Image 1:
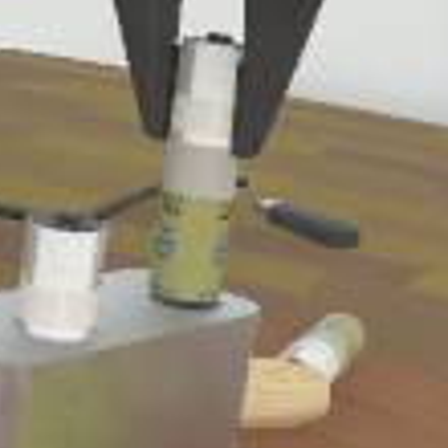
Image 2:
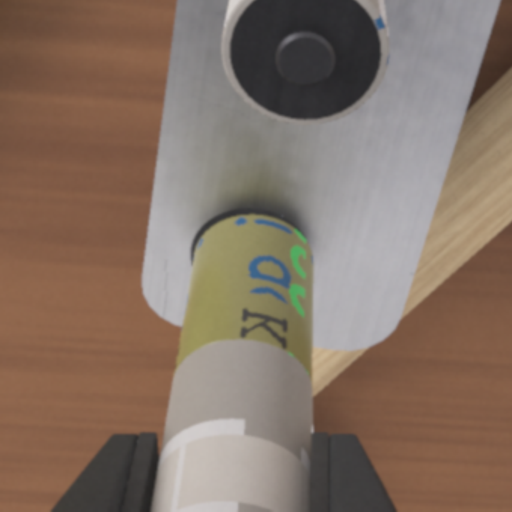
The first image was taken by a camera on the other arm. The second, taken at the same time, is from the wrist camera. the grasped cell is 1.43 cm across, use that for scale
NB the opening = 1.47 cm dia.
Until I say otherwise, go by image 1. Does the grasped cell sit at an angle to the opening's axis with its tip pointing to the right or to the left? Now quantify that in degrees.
left, 0.7°
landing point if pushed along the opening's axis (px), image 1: (181, 299)
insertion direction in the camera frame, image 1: [-0.08, 0.95, 0.29]
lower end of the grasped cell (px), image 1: (182, 292)
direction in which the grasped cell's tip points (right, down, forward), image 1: [-0.10, 0.96, 0.26]
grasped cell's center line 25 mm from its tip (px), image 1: (201, 168)
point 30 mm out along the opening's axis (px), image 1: (206, 151)
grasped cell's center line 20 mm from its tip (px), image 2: (243, 385)
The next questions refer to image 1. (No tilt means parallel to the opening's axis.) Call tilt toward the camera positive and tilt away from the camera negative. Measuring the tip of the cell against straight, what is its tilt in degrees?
+1.6°
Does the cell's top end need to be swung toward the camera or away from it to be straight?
The top end needs to be swung toward the camera.
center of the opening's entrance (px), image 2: (250, 257)
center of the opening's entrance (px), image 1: (185, 299)
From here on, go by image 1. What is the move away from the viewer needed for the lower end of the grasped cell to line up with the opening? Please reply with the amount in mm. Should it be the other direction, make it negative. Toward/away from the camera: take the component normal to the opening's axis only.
0.4
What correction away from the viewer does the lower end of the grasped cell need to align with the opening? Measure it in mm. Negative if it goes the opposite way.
0.4
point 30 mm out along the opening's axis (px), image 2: (231, 452)
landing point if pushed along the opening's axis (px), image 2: (254, 253)
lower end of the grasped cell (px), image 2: (254, 260)
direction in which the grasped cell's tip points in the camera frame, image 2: [0.00, -0.55, 0.83]
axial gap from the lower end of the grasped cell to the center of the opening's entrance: 1.4 mm
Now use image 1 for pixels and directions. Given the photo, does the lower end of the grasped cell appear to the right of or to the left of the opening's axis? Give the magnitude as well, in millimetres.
left, 0.8 mm
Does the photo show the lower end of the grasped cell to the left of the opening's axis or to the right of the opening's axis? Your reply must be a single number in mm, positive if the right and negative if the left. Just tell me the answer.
-0.8
